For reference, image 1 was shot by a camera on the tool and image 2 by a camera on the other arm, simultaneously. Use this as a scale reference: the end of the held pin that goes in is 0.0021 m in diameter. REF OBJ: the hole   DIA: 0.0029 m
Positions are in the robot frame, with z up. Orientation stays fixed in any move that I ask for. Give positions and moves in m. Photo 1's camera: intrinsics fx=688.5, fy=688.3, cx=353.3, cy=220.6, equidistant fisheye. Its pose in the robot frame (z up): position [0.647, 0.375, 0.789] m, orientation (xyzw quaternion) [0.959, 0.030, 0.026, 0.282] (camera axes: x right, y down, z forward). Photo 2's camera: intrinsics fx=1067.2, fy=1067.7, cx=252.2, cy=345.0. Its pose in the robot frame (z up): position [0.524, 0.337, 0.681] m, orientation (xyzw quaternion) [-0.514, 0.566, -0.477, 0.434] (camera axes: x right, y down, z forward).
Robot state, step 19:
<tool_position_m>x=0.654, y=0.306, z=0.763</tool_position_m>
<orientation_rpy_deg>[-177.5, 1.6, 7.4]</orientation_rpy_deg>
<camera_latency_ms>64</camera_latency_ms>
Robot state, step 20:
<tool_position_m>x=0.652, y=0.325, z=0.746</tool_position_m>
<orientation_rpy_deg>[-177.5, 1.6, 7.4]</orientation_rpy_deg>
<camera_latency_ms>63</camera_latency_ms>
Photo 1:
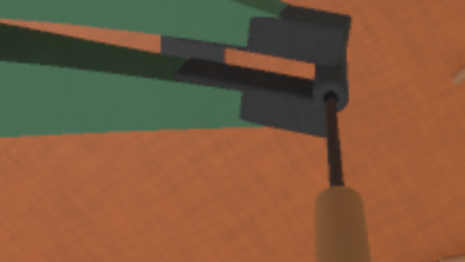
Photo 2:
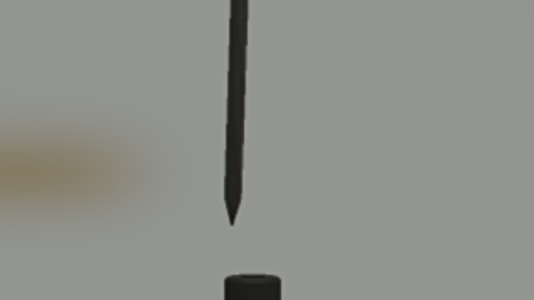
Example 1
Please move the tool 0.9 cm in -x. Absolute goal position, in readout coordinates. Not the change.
x=0.643, y=0.325, z=0.746
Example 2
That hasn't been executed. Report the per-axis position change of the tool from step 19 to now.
x=-0.002, y=0.019, z=-0.017
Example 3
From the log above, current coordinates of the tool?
x=0.652, y=0.325, z=0.746
